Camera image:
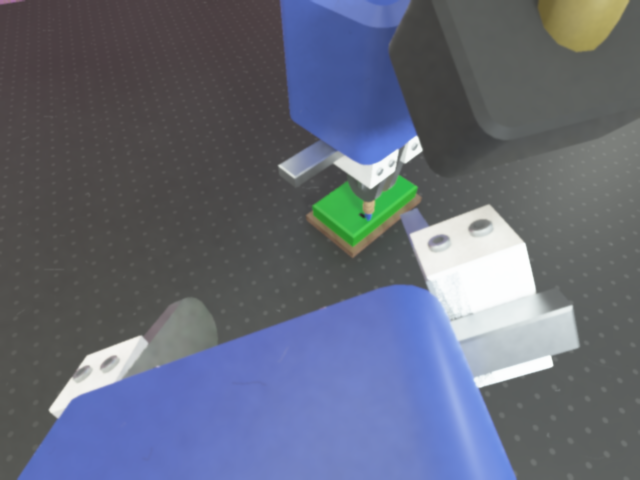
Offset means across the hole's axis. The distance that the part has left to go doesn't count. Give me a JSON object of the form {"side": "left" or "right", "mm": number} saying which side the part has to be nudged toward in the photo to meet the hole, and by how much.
{"side": "left", "mm": 3.5}
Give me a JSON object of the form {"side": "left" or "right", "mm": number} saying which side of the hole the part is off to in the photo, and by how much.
{"side": "right", "mm": 3.5}
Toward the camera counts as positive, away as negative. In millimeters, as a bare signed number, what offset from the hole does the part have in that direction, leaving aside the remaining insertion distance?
2.8
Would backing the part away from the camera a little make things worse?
No
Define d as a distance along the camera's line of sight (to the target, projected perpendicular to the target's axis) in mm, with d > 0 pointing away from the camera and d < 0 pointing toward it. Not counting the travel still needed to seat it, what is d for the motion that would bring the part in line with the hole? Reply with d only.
2.8
